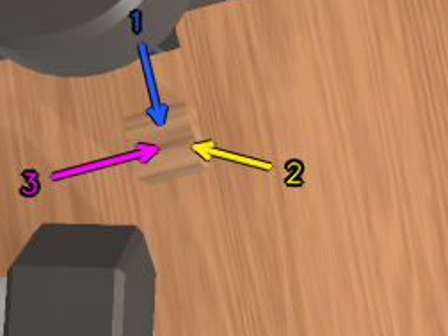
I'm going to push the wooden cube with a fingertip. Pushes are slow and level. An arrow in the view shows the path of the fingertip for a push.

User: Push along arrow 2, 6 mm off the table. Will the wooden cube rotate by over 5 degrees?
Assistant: No.

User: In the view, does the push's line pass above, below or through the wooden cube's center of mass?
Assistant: Through it

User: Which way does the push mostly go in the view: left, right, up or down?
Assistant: left

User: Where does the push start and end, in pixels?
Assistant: From (269, 166) to (196, 147)
